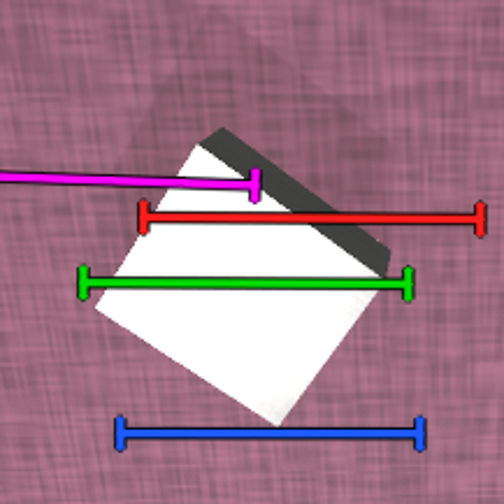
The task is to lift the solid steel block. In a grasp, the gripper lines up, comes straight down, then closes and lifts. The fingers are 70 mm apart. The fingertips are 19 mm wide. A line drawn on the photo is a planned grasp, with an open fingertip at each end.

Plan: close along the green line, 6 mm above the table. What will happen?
It's held firmly, and lifts cleanly.
